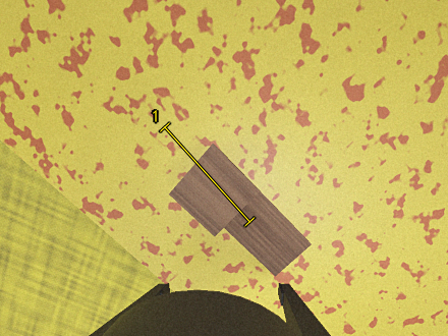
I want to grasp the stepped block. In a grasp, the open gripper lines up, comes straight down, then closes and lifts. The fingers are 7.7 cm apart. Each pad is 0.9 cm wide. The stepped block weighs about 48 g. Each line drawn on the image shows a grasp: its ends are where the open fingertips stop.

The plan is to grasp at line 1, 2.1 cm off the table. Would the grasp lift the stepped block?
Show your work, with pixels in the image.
Open fingertips: (164, 127) and (249, 221)
Way in: clear.
The fingers overlap it by 2.4 cm from their tips.
Width at the pads: 3.4 cm
Once gripped, the pads press on it head-on.
Weight: about 48 g
Center of mass: (234, 204), 1.4 cm horizontally from the middle of where it's gripped
The pads can hold that.
Answer: Yes
